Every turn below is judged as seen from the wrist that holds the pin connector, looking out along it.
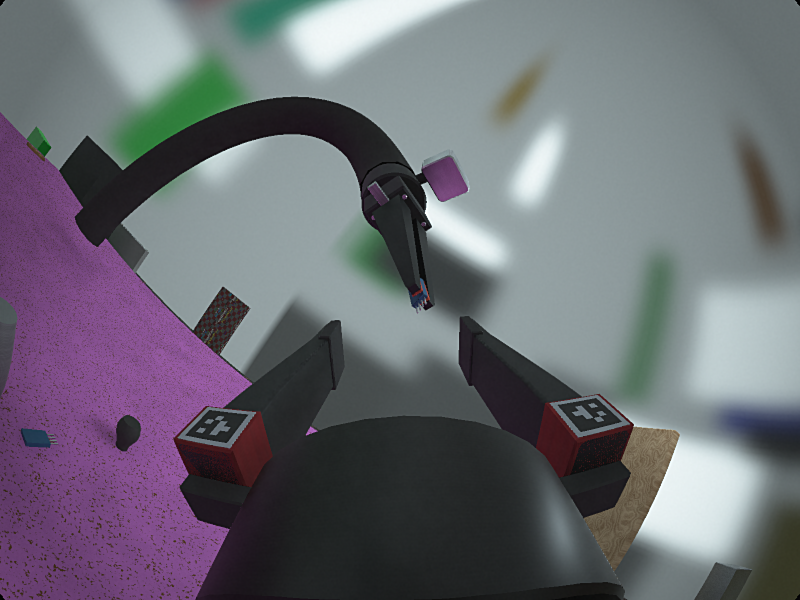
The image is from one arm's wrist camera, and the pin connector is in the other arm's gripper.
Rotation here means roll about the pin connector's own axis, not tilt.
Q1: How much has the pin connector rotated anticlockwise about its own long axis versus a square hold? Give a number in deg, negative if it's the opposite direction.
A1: -19

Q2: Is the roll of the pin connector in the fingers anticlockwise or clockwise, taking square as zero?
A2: clockwise
